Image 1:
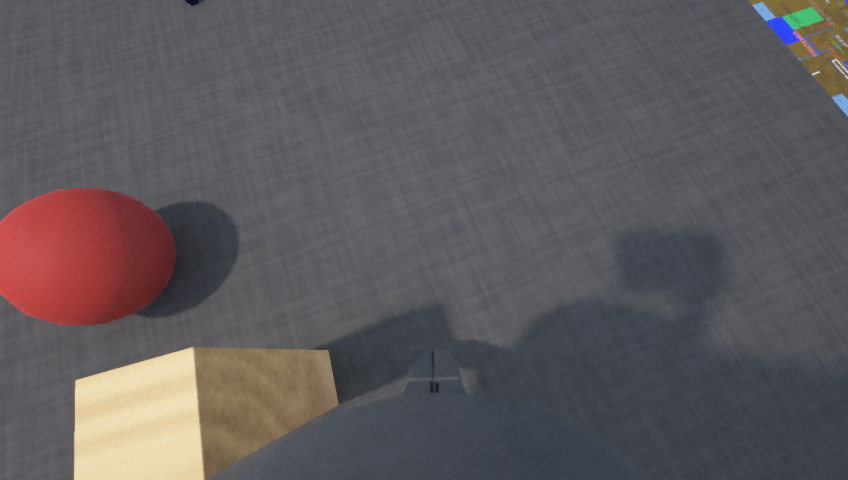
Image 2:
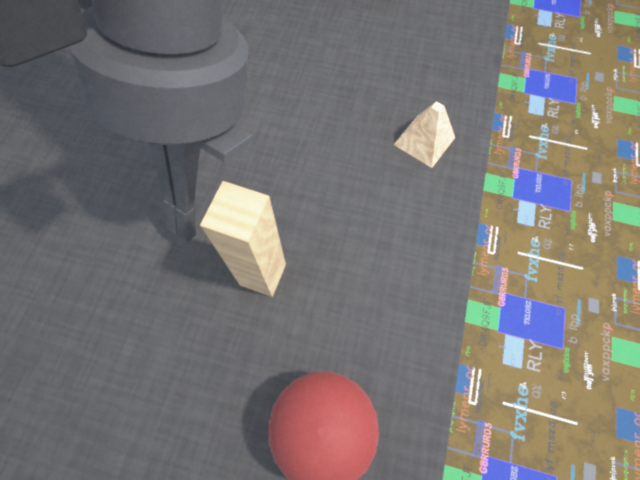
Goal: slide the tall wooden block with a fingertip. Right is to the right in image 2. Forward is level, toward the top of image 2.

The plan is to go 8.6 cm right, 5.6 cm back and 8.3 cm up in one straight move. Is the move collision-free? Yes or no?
No
